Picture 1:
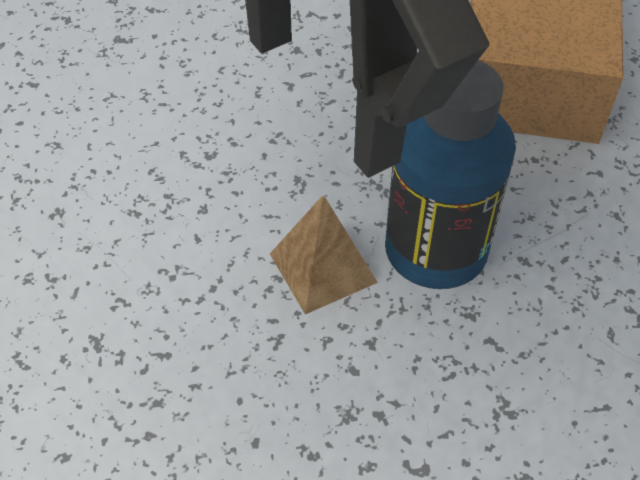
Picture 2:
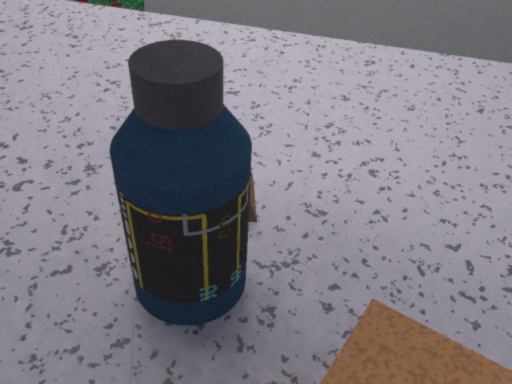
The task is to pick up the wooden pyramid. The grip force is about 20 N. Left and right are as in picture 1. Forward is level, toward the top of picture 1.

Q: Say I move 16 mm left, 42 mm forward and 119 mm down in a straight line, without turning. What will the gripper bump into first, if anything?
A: The wooden pyramid
